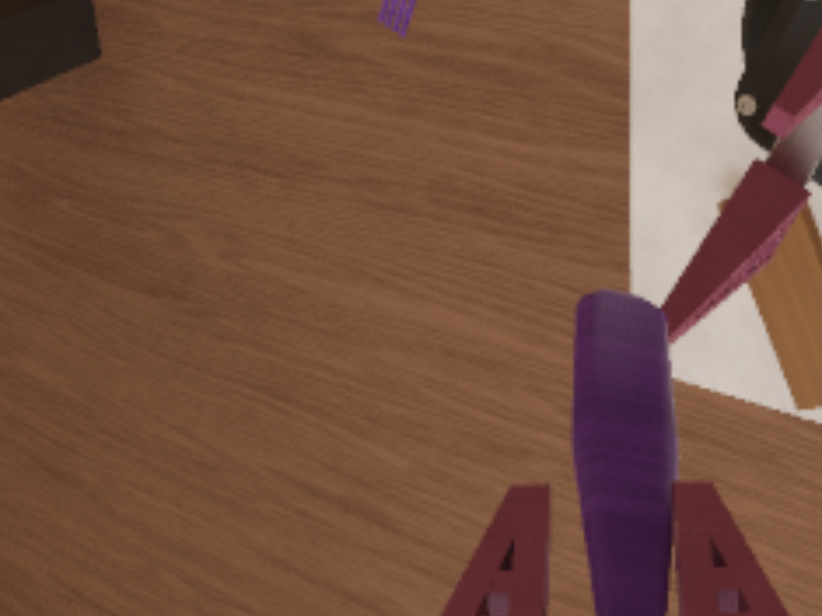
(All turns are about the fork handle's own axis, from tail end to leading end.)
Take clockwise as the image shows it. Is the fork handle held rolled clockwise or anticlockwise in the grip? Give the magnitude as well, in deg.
clockwise, 15 degrees
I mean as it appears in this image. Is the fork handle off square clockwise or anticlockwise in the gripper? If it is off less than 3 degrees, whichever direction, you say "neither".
clockwise
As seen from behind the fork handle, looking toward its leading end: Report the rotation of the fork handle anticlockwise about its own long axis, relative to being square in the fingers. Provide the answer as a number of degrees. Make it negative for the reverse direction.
-15
